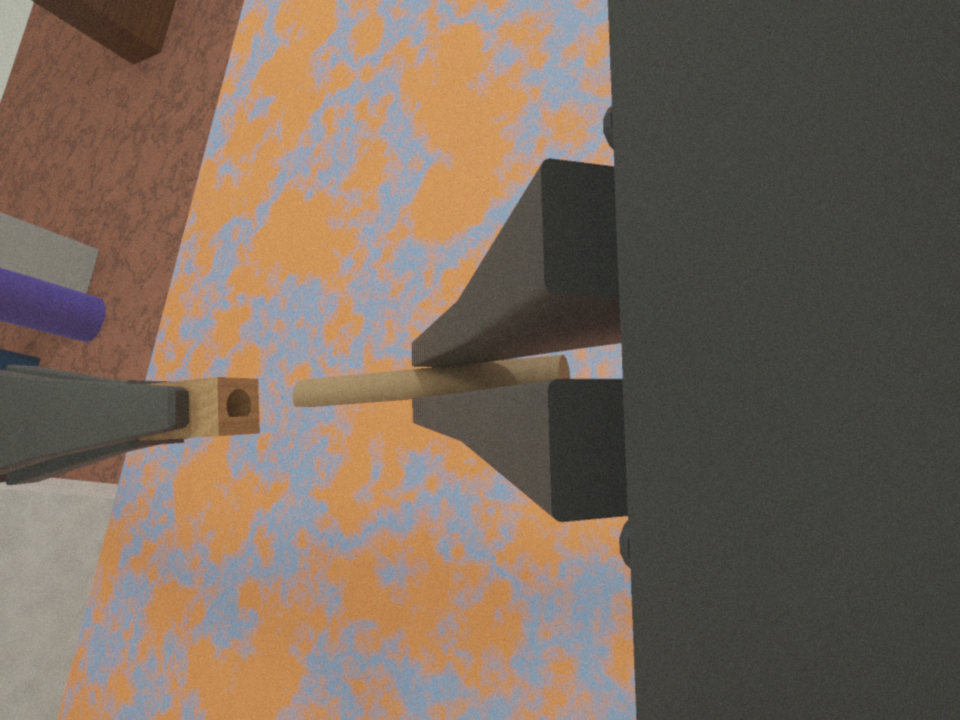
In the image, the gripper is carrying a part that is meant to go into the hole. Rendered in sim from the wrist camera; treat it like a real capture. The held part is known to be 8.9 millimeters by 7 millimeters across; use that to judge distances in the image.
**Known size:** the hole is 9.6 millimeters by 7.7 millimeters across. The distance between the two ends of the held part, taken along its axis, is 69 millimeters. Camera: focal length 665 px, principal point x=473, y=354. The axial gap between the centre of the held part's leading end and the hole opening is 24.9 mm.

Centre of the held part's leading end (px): x=303, y=397
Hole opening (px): x=239, y=406
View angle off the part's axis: 52.3°
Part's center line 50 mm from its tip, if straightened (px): x=484, y=381
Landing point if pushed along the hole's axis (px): x=228, y=403

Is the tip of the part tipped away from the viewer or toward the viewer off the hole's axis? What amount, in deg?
0.0°

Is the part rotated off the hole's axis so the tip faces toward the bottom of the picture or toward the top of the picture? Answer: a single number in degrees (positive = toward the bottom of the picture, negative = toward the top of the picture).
0.0

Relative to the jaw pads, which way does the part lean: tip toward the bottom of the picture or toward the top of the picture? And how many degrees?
Down, 2.4°

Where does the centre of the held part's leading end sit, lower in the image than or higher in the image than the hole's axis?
Higher

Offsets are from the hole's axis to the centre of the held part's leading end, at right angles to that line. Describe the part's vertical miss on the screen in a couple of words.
Too far up

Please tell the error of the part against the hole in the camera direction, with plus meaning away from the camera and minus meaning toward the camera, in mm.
-4 mm
